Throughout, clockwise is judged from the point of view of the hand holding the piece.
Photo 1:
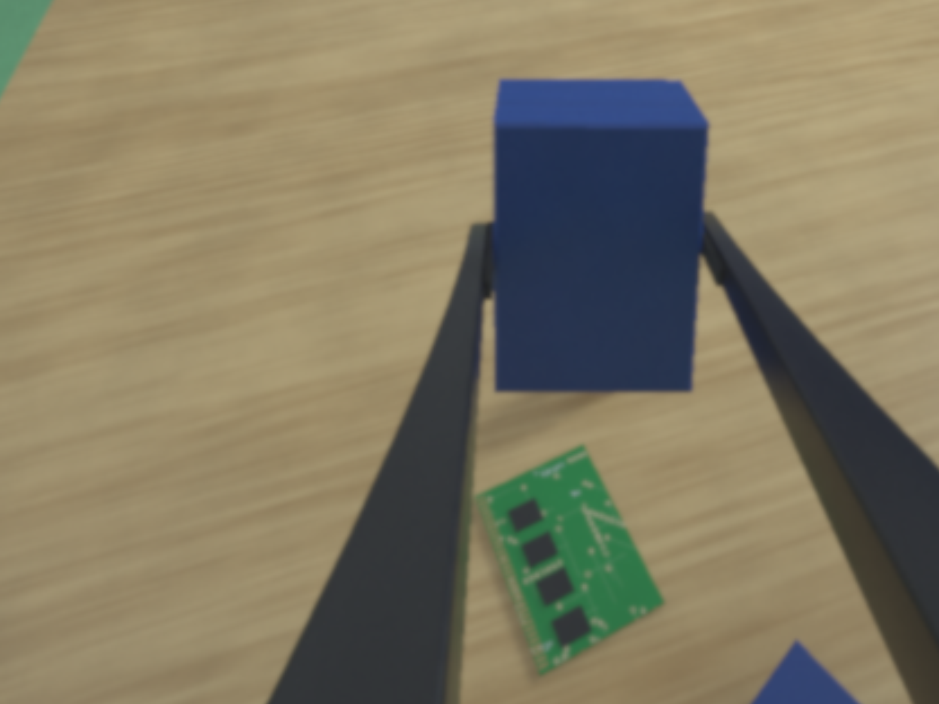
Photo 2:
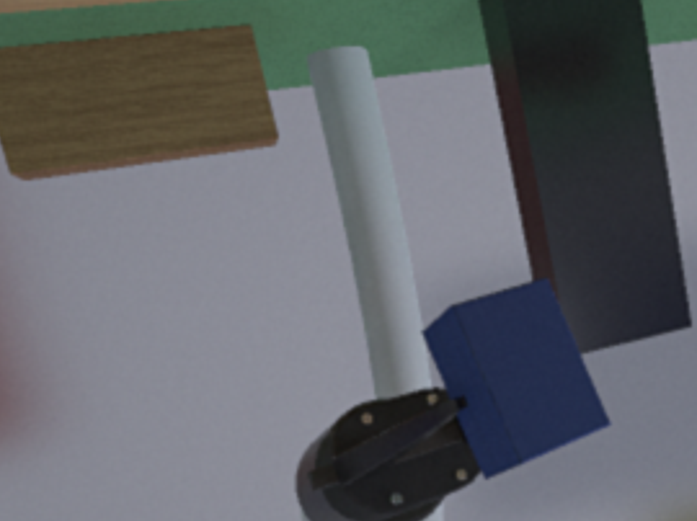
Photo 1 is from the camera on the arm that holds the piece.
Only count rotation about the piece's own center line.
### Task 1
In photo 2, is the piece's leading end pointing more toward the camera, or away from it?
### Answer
toward

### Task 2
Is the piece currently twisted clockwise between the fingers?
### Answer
yes
